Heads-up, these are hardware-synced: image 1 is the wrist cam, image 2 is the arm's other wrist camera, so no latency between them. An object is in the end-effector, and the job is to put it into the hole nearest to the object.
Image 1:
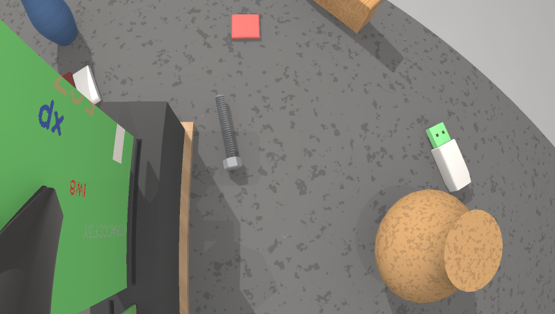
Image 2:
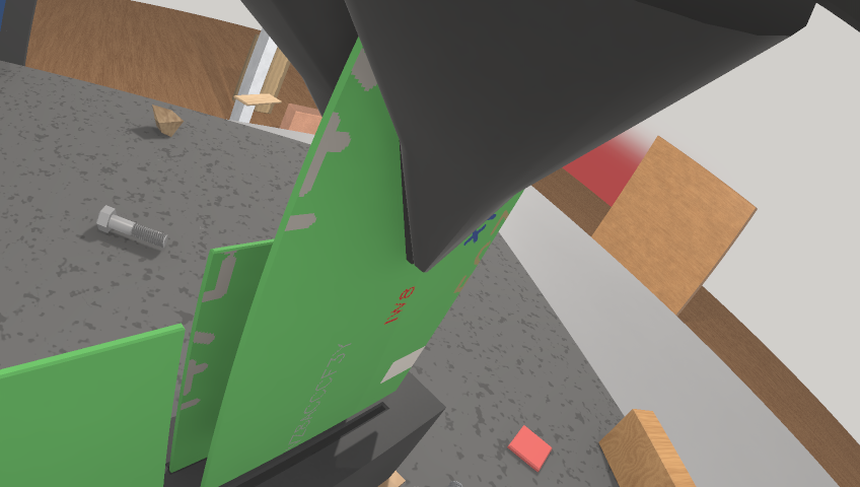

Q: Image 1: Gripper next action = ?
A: It's lined up and straight, so guide it straight in.
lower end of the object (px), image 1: [126, 211]
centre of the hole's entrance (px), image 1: [133, 212]
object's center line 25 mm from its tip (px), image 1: [94, 208]
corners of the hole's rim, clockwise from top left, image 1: [137, 142], [140, 142], [134, 282], [131, 281]
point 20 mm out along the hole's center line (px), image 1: [111, 210]
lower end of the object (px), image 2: [312, 435]
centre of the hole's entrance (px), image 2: [304, 452]
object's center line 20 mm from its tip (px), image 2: [346, 373]
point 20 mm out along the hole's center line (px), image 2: [334, 397]
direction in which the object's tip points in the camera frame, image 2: [-0.45, 0.79, 0.42]
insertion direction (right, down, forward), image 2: [-0.44, 0.79, 0.42]
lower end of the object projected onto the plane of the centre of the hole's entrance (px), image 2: [303, 452]
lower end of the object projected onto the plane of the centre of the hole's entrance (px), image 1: [133, 212]
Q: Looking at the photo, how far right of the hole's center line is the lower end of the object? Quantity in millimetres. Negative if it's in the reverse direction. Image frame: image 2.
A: -0.2
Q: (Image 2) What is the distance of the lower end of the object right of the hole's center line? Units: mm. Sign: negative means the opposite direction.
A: -0.2
